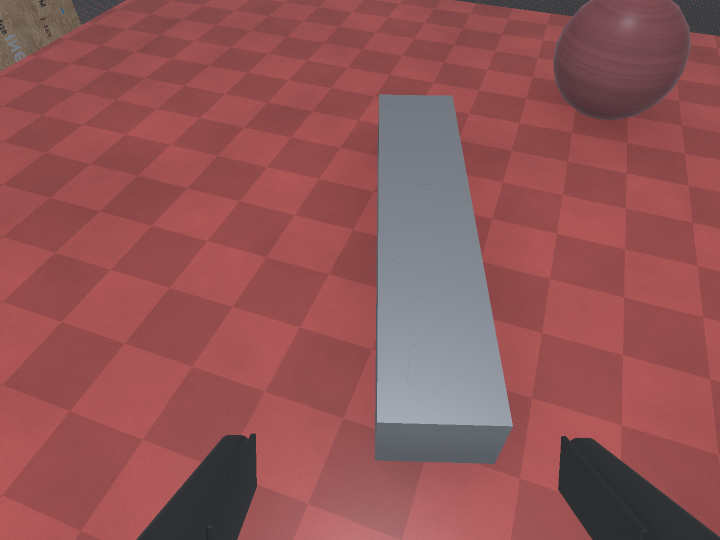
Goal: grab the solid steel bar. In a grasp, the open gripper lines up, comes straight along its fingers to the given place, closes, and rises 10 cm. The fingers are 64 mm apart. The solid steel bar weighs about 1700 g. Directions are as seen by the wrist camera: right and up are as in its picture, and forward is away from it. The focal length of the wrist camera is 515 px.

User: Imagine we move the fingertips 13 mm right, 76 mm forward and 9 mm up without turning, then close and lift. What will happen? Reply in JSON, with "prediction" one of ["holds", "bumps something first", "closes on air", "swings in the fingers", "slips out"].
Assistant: {"prediction": "swings in the fingers"}

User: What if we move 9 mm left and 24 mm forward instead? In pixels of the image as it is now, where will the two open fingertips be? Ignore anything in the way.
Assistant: (240, 425) and (487, 427)

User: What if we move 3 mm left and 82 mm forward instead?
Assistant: (294, 378) and (466, 379)

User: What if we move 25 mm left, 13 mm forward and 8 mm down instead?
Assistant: (160, 472) and (430, 475)

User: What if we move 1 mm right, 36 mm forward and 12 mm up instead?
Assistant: (285, 369) and (513, 371)
